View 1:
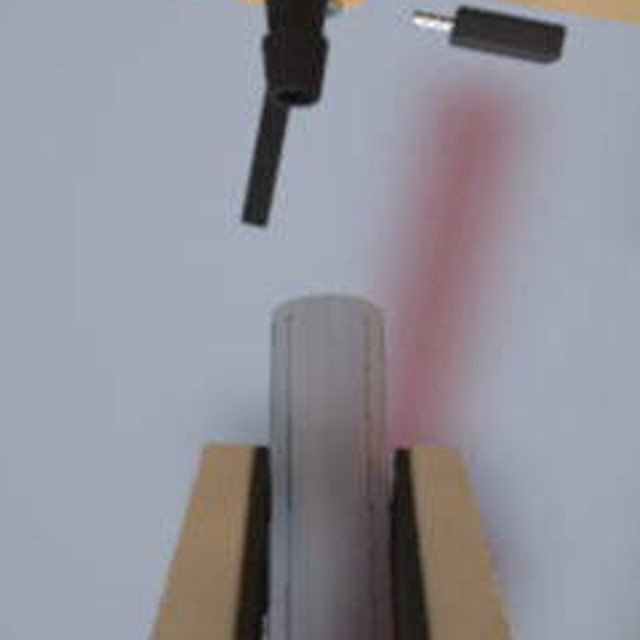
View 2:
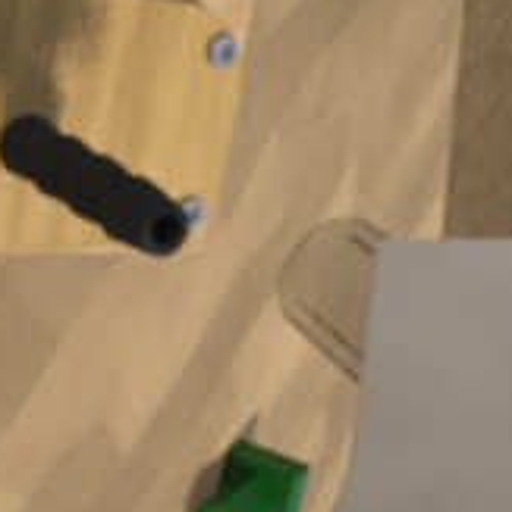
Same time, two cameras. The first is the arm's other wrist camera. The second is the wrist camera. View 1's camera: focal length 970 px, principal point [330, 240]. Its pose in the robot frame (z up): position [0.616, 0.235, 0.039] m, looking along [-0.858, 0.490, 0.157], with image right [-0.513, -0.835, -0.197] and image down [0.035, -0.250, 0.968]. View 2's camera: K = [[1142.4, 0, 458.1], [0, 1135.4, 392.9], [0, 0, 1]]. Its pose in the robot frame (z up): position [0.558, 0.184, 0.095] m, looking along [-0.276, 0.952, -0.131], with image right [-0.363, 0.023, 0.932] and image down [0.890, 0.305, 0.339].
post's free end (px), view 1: [293, 97]
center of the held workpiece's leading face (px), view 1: [327, 314]
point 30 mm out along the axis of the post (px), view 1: [287, 347]
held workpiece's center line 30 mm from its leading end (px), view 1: [330, 591]
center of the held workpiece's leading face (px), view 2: [333, 275]
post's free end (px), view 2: [166, 230]
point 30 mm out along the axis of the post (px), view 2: [344, 340]
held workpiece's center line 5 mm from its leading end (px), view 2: [360, 297]
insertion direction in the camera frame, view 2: [-0.72, -0.44, 0.54]
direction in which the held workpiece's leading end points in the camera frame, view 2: [-0.59, -0.49, 0.64]
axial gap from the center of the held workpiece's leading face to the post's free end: 25.7 mm
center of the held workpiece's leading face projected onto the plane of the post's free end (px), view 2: [180, 187]
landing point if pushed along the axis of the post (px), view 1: [330, 107]

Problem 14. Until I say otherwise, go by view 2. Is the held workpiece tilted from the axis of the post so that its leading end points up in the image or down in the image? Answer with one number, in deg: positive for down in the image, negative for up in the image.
-6

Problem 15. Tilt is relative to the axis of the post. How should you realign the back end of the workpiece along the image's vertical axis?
Tilt it up

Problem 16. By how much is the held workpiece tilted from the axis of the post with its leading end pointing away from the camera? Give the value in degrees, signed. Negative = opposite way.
+8

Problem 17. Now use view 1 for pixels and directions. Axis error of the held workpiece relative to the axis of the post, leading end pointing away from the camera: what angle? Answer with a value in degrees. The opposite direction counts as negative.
+10

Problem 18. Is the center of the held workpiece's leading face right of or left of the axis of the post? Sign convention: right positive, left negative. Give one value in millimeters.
+4.4
